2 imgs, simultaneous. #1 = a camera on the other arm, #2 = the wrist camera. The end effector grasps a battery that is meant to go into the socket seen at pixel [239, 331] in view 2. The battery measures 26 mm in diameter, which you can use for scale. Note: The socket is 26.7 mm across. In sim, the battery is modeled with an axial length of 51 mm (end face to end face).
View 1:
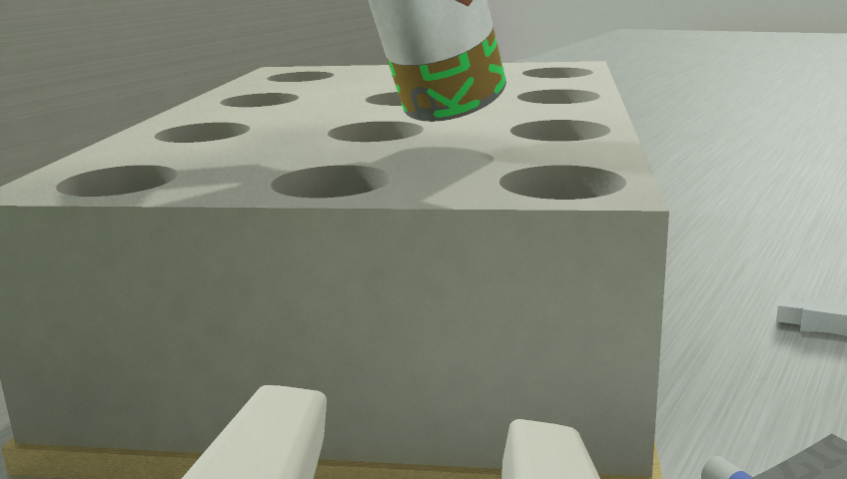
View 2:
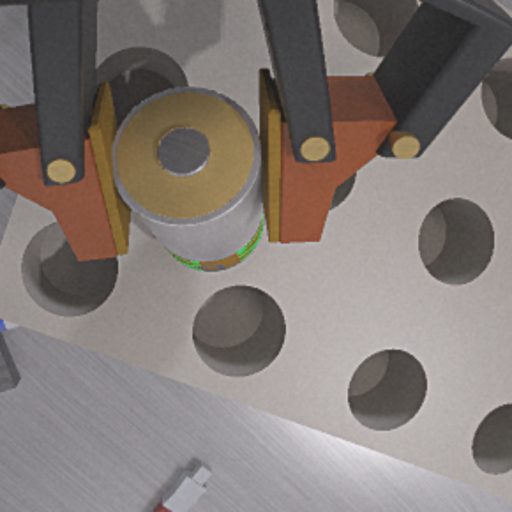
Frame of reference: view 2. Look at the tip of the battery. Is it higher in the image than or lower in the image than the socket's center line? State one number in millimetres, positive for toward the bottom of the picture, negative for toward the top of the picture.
-32
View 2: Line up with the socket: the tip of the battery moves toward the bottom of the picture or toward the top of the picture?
Down
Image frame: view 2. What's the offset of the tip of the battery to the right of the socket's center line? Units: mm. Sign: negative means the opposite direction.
-9
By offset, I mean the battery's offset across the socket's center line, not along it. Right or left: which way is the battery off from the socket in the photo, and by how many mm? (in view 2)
Left, 9 mm
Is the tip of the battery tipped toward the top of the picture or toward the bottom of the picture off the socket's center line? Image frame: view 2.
Down
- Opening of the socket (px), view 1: (559, 129)
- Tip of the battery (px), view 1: (454, 94)
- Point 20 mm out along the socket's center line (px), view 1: (561, 54)
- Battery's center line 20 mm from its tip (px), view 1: (432, 18)
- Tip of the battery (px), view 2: (211, 220)
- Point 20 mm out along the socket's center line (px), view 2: (252, 350)
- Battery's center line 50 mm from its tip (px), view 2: (184, 152)
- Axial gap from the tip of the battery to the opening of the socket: 13 mm
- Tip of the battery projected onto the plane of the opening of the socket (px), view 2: (205, 218)
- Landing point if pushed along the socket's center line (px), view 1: (455, 148)
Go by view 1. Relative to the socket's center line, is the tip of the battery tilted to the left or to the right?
Right
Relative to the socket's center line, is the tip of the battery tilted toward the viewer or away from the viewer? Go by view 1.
Away
